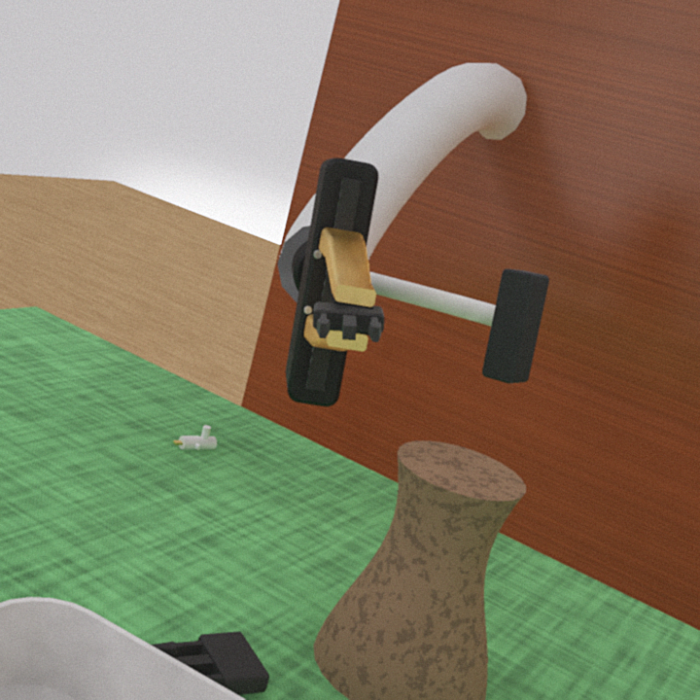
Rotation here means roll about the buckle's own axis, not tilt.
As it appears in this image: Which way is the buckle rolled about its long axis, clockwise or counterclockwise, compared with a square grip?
Counterclockwise
